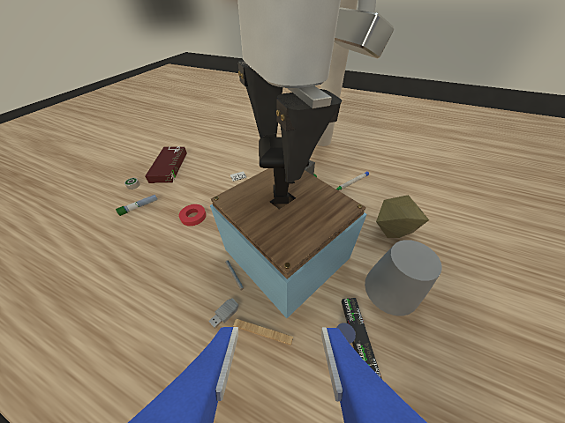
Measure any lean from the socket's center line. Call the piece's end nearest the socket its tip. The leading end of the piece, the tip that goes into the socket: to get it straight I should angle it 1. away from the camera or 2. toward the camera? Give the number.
1

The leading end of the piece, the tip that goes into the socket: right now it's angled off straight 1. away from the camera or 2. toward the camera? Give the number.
2

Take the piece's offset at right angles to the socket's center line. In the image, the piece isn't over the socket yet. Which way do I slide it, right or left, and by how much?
Right, 2.8 mm

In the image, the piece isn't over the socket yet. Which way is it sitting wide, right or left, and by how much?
Left, 2.8 mm

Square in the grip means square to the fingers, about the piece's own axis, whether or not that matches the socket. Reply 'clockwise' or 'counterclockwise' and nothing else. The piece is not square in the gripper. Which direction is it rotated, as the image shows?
clockwise

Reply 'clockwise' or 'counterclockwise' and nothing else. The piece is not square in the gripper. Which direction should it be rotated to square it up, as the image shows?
counterclockwise

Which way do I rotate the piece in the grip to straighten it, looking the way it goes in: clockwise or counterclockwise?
counterclockwise

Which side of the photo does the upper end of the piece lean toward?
The right.

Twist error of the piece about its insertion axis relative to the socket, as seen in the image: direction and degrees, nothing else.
counterclockwise 52.7°

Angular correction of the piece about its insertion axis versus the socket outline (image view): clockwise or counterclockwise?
clockwise
